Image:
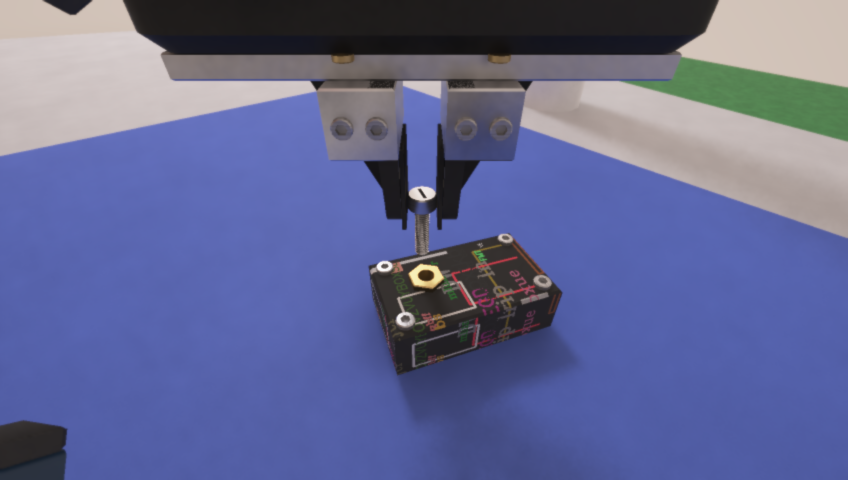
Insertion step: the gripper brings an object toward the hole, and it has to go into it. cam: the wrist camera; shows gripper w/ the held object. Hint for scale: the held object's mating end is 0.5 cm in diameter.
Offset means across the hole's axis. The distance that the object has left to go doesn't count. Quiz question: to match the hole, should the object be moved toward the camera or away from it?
Toward it
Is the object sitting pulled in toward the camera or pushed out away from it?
Pushed out away from the camera, 3 mm.
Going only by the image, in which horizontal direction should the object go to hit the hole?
Rightward
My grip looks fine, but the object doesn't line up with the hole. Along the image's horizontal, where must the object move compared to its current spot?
To the right of it.
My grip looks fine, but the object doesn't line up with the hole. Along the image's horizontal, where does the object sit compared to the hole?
To the left of it.
